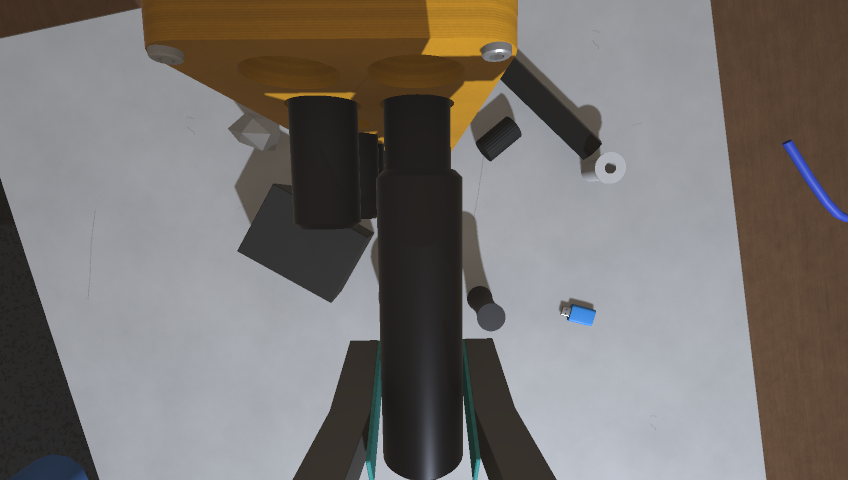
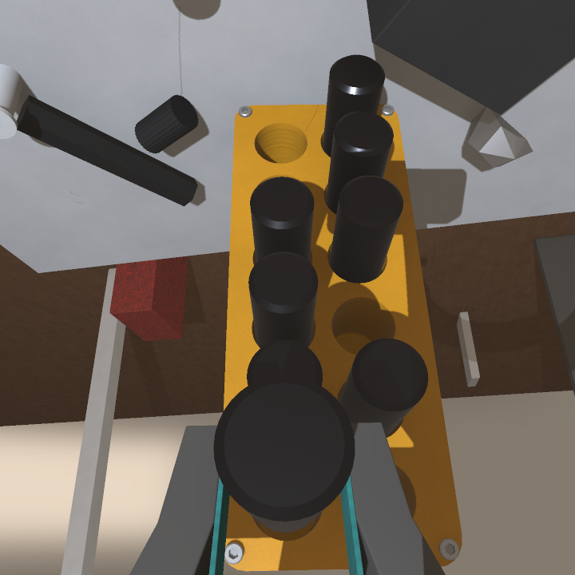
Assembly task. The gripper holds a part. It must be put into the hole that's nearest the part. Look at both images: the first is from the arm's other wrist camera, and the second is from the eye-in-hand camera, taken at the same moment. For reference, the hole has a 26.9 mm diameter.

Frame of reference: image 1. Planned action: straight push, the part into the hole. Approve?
Yes. It's lined up and straight, so push it straight in.
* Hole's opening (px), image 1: (416, 73)
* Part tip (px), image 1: (419, 170)
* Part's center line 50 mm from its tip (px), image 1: (421, 342)
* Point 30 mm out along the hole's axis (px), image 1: (417, 185)
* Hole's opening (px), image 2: (286, 499)
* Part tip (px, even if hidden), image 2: (285, 490)
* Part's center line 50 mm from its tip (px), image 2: (284, 469)
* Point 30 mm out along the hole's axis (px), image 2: (286, 492)
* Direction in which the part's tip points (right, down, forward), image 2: [0.00, 0.45, 0.89]
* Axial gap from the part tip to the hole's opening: 26.0 mm
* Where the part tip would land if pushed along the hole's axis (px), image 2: (285, 497)
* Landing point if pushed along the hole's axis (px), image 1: (417, 74)
